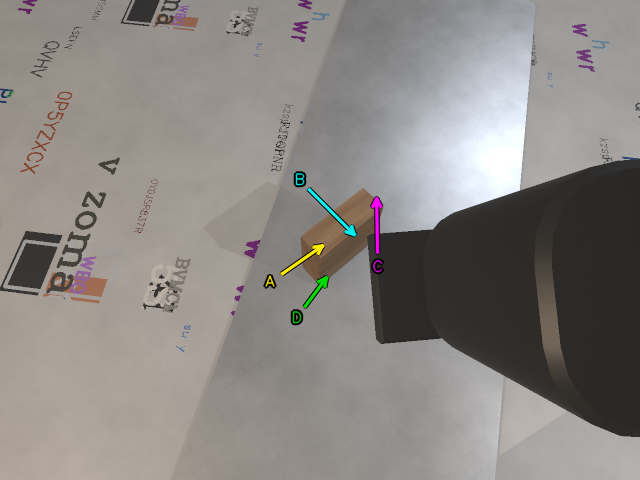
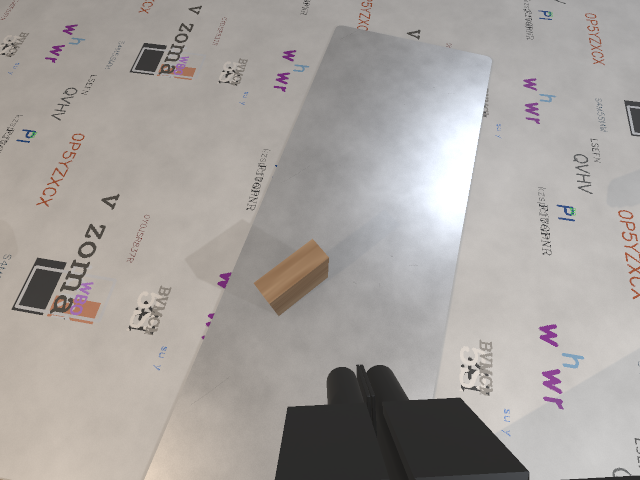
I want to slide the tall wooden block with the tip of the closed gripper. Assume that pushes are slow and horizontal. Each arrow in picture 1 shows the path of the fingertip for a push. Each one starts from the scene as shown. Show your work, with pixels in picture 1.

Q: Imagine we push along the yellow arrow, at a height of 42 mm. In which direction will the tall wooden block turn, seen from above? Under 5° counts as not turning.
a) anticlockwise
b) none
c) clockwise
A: Center of mass: (340, 239)
Path: (282, 273) to (322, 245)
The line of the push goes through the center of mass.
That leaves almost no lever to turn it.
Answer: b

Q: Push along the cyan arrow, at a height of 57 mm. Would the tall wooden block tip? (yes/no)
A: Center of mass: (340, 239)
Path: (309, 189) to (354, 234)
The push is 57 mm up, and the edge of the base is 11 mm past the center of mass.
Tipping takes table friction over about 0.2, and most tables have more.
Answer: yes
